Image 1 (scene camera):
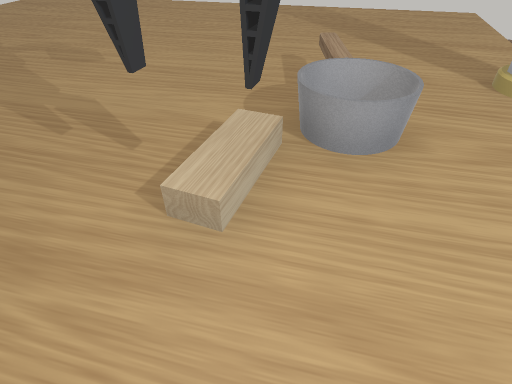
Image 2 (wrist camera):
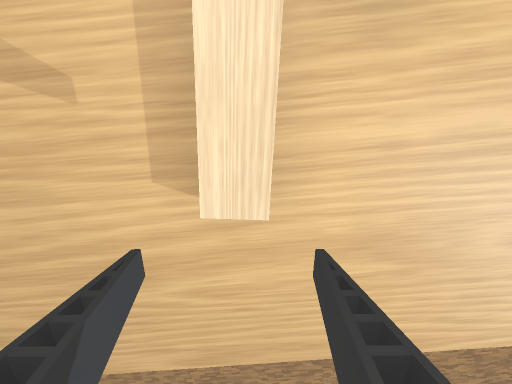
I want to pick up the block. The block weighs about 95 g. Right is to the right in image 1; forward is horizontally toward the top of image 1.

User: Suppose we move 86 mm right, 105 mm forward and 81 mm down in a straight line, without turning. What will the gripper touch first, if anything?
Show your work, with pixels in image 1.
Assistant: Path of the gripper's tip: (192, 76) to (309, 120)
Height above the table: 98 mm to 17 mm
After 118 mm, a finger hits the pan at (342, 99).
Answer: The pan
